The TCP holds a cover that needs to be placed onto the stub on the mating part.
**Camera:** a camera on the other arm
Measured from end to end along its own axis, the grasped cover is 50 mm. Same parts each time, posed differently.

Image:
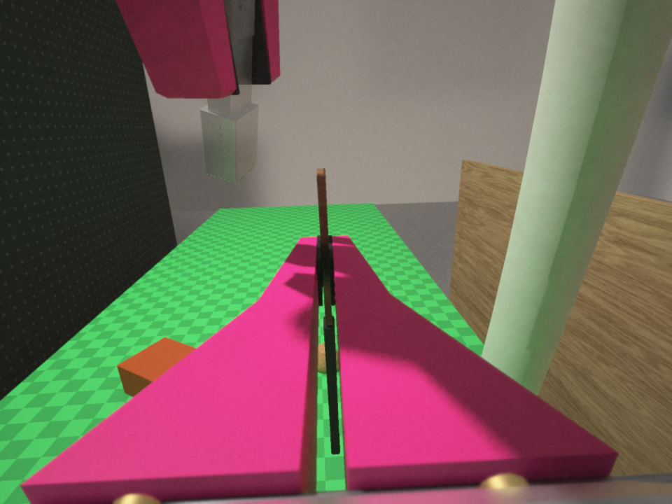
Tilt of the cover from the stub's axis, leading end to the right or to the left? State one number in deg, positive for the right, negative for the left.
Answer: -10
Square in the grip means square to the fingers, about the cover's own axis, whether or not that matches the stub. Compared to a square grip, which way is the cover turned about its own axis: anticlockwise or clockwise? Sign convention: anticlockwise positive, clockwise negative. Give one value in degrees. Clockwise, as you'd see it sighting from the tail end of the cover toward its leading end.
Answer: +1
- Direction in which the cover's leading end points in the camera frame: [-0.18, 0.72, 0.67]
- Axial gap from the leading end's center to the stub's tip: 2 mm

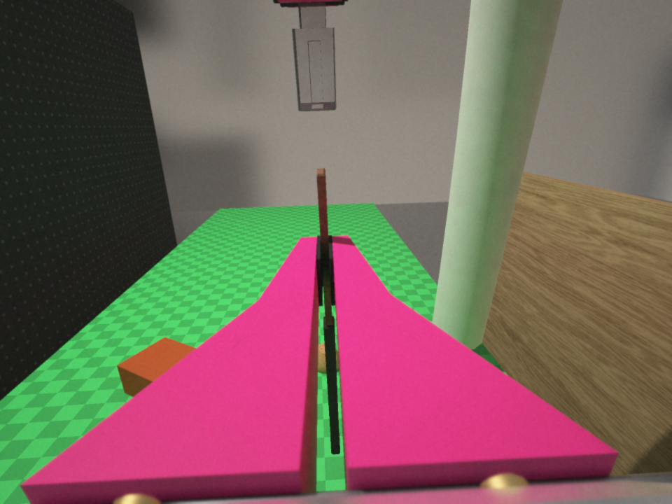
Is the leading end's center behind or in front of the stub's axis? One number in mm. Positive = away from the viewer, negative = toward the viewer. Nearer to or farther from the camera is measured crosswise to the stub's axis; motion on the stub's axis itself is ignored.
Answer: 0
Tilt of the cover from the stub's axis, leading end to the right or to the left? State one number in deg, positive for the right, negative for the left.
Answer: 0
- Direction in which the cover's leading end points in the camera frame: [0.03, 0.84, 0.54]
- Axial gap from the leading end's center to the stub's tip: 19 mm

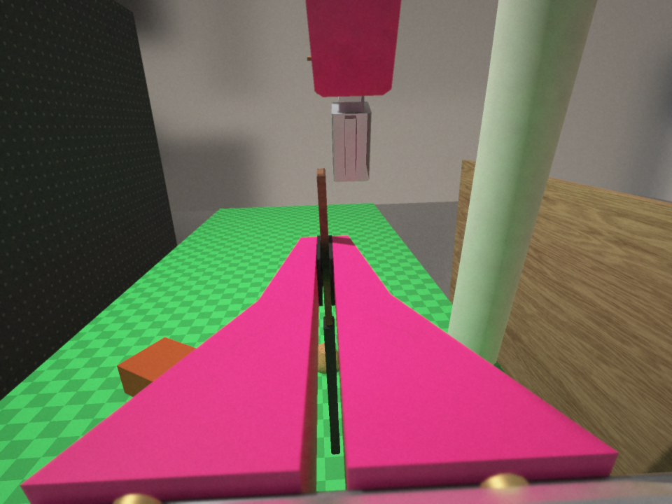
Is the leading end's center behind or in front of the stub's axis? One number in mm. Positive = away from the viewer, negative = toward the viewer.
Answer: -5
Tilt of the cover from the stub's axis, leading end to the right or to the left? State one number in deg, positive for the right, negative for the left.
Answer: 0
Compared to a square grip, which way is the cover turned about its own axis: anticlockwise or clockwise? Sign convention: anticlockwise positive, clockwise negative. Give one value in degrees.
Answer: 0
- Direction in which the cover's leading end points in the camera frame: [0.02, 0.82, 0.58]
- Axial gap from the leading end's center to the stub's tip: 1 mm

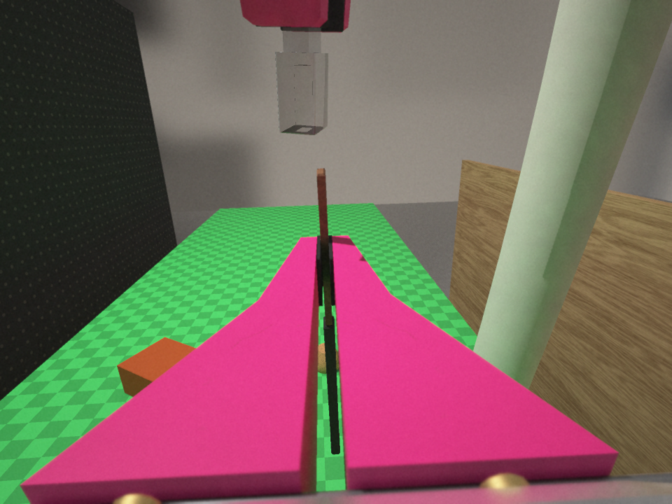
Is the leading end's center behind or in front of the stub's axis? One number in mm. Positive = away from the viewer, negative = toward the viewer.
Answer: -5
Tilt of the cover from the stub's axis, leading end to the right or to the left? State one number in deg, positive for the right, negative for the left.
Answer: -3
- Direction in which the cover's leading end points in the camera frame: [-0.03, 0.87, 0.50]
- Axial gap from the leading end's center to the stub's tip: 14 mm

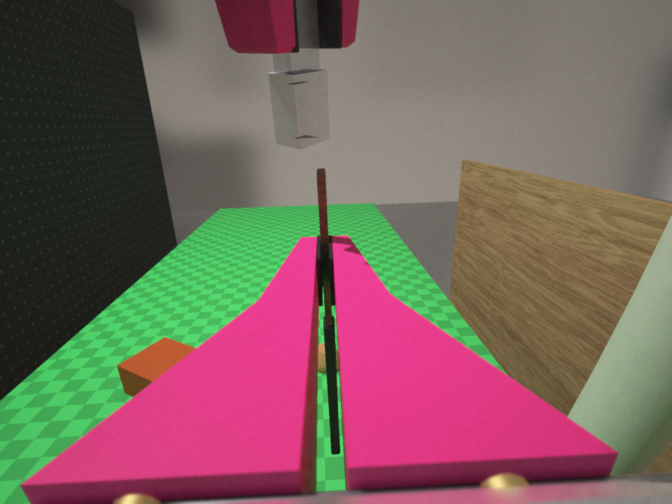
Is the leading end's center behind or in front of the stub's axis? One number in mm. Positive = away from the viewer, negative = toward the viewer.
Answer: 0
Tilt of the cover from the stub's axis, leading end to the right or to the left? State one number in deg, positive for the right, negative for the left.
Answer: 0
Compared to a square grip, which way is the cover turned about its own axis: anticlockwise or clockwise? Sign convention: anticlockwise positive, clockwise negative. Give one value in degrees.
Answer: 0
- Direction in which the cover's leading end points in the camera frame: [0.03, 0.84, 0.54]
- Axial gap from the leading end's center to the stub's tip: 9 mm

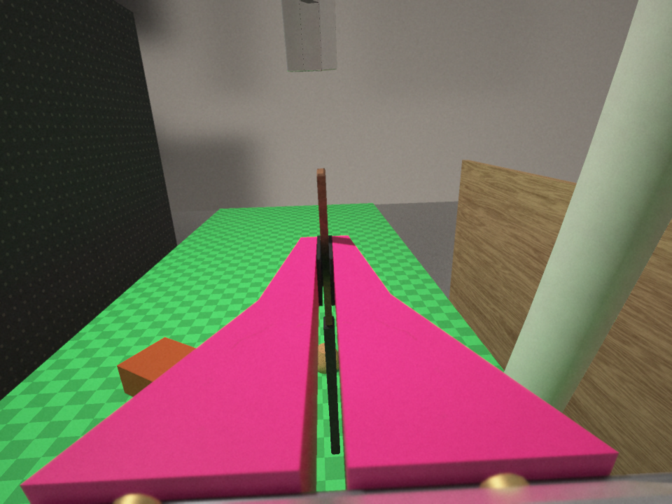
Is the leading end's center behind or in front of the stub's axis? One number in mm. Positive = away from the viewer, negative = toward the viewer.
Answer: +4
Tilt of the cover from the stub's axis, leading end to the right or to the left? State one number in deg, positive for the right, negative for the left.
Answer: 0
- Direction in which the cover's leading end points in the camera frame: [0.04, 0.88, 0.47]
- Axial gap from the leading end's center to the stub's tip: 27 mm

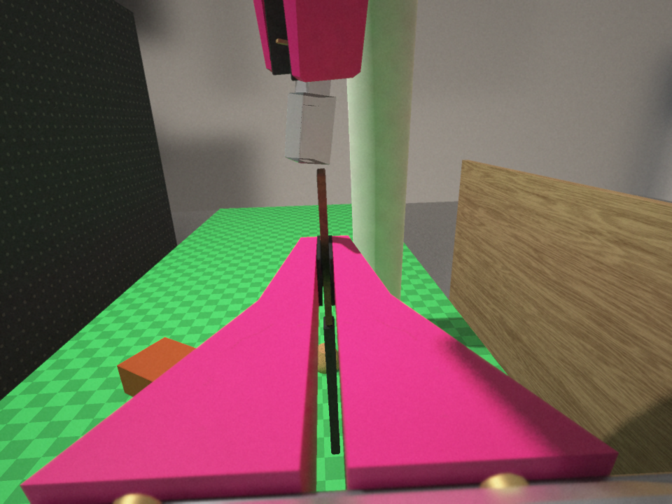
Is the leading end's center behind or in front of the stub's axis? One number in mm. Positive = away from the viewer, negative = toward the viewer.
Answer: +1
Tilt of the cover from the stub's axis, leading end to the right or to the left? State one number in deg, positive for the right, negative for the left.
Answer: -9
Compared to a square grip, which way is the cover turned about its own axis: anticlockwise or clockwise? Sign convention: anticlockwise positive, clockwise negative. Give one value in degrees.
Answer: -1
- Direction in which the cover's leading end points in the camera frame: [-0.11, 0.93, 0.35]
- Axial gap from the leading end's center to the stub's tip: 3 mm

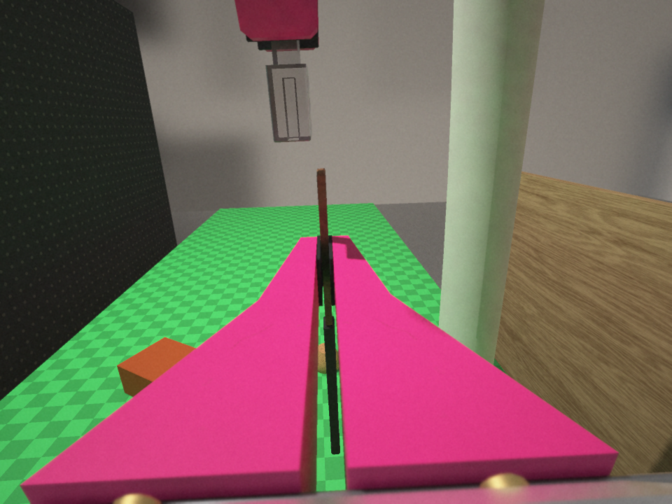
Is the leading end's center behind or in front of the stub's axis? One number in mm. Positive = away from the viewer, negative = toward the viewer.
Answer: -2
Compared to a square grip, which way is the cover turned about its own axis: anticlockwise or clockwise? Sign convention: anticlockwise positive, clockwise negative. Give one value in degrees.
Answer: 0
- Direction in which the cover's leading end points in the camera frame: [0.04, 0.91, 0.41]
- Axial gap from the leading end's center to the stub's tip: 11 mm
